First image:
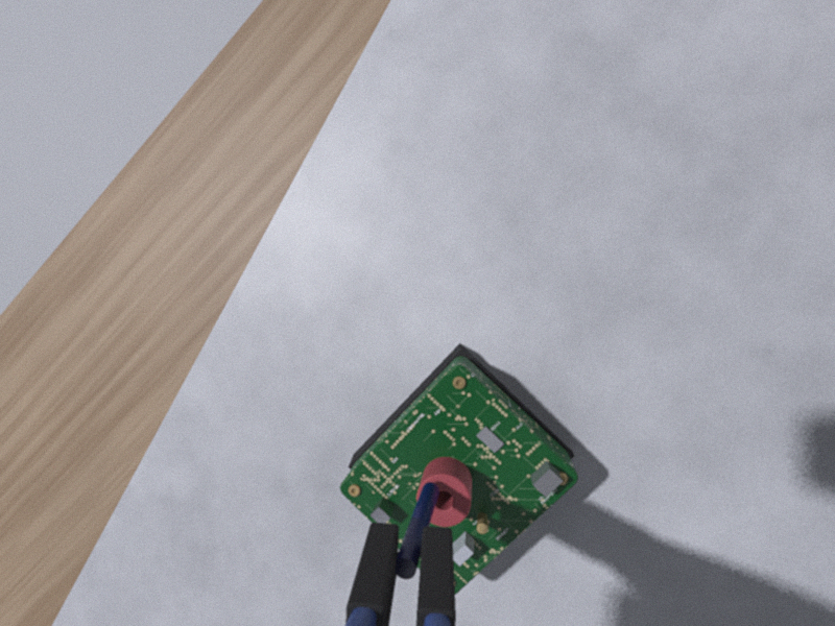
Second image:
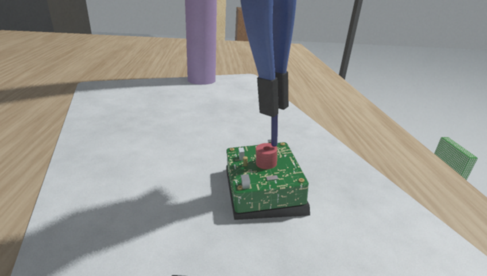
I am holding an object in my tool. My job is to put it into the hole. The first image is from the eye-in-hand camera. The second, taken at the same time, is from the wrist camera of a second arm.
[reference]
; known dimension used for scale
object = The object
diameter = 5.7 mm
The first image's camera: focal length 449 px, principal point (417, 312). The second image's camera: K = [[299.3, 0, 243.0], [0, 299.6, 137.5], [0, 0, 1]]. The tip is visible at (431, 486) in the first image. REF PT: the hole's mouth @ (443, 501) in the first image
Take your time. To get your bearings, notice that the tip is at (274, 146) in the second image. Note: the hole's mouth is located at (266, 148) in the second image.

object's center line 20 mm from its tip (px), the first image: (420, 520)
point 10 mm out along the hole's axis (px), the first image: (440, 516)
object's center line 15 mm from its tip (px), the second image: (274, 130)
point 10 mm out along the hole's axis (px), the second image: (266, 137)
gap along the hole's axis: 2 mm
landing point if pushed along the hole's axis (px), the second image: (274, 148)
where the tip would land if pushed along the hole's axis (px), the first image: (432, 484)
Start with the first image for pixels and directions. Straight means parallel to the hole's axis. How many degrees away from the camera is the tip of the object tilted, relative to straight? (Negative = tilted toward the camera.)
-3°
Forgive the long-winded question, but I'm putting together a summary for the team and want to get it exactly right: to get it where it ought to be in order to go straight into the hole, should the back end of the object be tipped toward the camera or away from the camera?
Toward
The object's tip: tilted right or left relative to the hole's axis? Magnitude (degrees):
3° right
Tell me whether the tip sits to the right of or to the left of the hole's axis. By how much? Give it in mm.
5 mm left
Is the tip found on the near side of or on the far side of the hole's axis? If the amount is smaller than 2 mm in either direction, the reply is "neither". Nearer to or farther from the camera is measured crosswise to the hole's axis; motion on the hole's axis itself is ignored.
near side
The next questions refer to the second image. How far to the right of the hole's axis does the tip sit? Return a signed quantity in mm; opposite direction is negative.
+7
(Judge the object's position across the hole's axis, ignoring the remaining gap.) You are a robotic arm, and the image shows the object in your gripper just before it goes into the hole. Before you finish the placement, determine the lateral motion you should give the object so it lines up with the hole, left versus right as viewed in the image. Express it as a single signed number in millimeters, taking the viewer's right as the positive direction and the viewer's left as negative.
-7 mm
